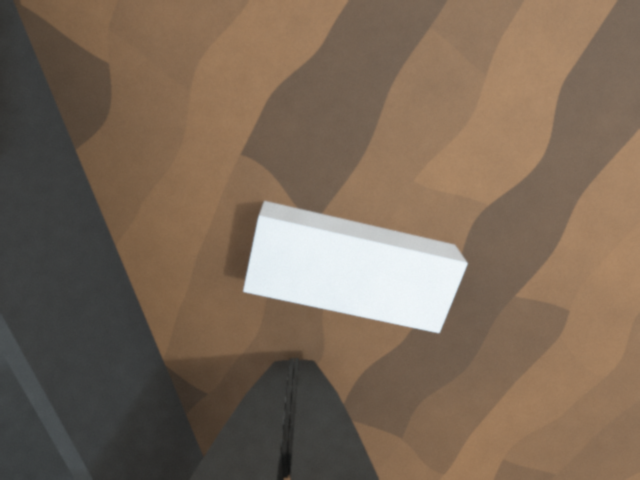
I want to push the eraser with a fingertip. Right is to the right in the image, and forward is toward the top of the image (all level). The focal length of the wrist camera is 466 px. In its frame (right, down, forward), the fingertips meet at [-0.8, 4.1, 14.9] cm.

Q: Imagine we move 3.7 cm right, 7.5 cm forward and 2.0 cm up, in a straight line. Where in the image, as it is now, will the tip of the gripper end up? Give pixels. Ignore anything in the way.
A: [455, 144]

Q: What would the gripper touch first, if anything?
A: The eraser
